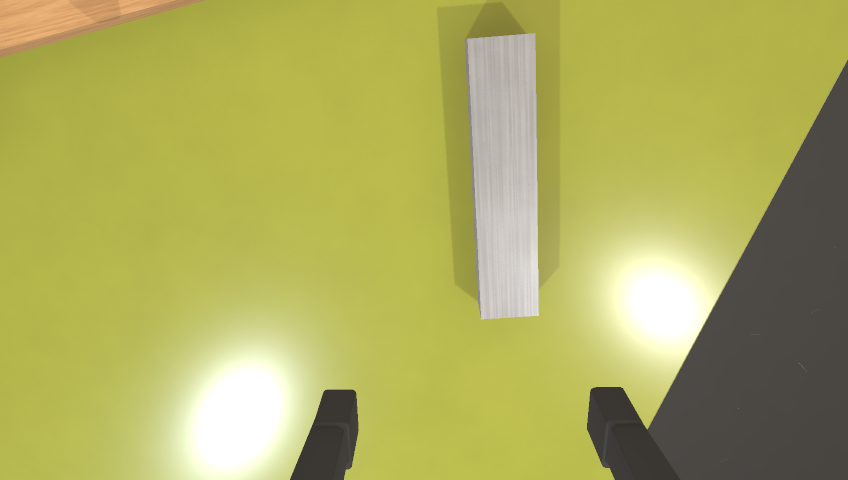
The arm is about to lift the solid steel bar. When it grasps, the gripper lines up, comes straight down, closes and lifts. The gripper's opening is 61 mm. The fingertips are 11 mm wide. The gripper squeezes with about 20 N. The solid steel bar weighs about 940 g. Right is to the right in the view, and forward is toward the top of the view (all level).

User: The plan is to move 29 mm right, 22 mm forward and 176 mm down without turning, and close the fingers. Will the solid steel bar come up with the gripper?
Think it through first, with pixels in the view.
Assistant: Open fingertips: (447, 182) and (557, 180)
Their height above the table: 9 mm
Way in: clear.
The fingers overlap it by 15 mm from their tips.
Width at the pads: 33 mm
Once gripped, the pads press on it head-on.
Weight: about 940 g
Center of mass: (503, 183), 1 mm horizontally from the middle of where it's gripped
The pads can hold that.
Answer: Yes

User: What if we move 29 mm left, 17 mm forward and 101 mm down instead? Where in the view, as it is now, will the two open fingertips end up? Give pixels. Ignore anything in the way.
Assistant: (318, 233) and (459, 231)

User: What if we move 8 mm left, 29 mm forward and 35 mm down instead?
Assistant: (341, 260) and (538, 258)

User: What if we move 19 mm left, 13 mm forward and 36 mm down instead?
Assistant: (311, 306) and (502, 304)

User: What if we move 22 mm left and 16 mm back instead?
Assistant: (282, 458) and (503, 456)
